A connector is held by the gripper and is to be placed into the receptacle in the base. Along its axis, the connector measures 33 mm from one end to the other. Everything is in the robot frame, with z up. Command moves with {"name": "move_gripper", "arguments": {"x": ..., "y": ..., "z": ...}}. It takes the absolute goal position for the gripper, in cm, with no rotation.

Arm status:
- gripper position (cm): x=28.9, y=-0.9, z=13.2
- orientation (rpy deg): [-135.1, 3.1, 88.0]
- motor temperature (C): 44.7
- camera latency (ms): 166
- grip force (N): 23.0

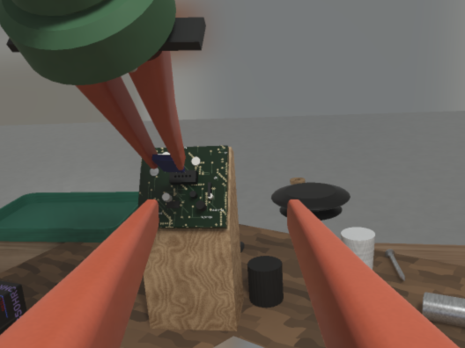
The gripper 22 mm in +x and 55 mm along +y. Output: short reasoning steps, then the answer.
Now at x=28.9, y=-0.9, z=13.2
Move by x=2.2, y=5.5, z=0.0
x: 28.9 + 2.2 = 31.1
y: -0.9 + 5.5 = 4.6
z: 13.2 + 0.0 = 13.2
=> {"name": "move_gripper", "arguments": {"x": 31.1, "y": 4.6, "z": 13.2}}
